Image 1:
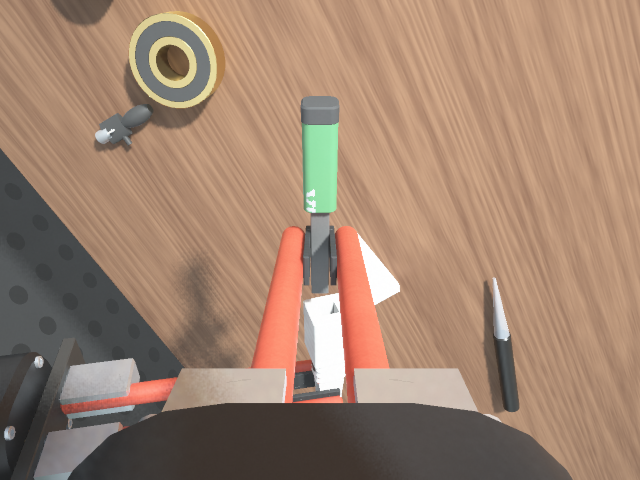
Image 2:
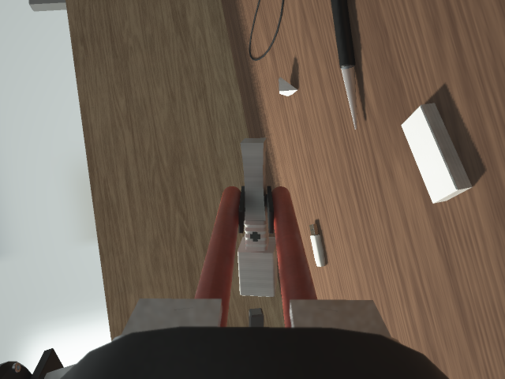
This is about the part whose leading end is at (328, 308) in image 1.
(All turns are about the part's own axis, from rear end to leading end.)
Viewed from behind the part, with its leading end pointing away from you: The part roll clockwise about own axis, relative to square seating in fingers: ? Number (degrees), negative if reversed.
7

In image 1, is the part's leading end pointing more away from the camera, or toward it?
Toward

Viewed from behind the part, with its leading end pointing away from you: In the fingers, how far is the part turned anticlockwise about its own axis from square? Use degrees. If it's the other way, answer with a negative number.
-7

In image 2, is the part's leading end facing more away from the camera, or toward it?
Away
